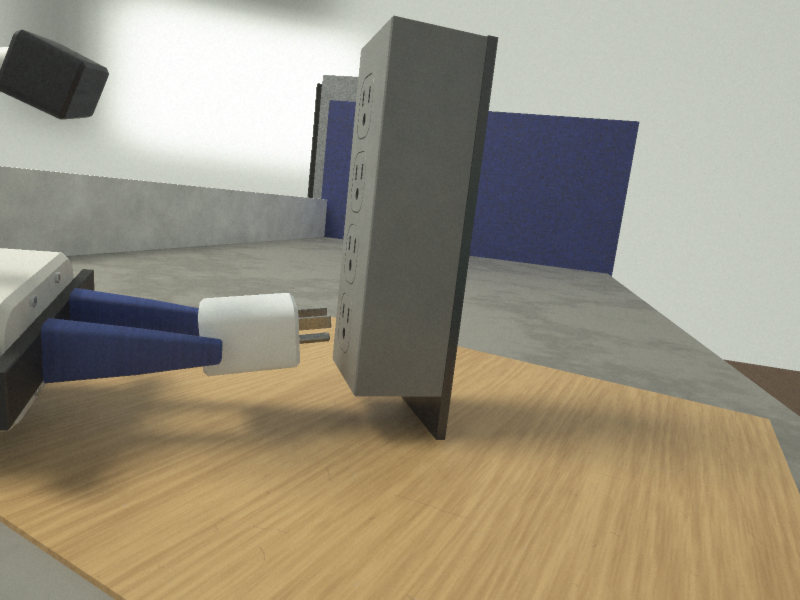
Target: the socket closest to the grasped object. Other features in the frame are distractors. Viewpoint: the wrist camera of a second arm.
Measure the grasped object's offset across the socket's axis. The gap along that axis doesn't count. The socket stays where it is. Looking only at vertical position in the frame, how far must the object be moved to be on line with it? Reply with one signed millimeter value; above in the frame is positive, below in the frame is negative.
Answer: +2.3 mm
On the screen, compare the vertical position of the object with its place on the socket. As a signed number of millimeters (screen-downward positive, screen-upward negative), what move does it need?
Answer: -2.3 mm
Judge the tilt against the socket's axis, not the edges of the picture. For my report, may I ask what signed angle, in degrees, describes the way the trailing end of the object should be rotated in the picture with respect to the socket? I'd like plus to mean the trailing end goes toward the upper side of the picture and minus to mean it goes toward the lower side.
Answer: +7°
